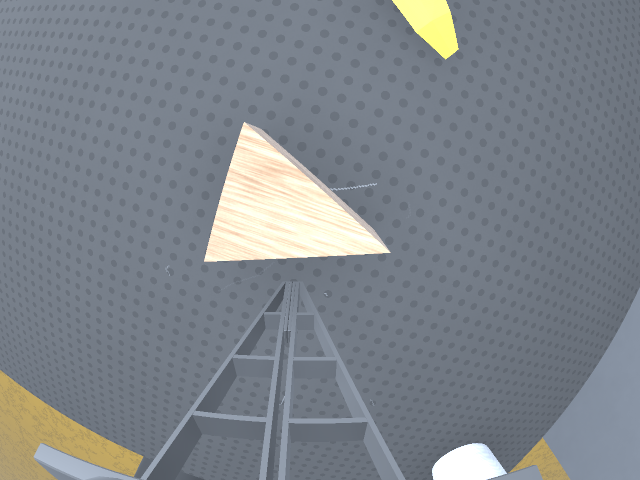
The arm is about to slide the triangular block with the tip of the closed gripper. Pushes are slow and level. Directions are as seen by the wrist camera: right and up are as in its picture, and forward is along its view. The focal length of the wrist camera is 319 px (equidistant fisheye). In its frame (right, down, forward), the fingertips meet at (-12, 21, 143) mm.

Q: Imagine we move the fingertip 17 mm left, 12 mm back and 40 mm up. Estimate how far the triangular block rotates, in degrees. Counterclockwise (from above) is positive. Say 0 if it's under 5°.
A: -33
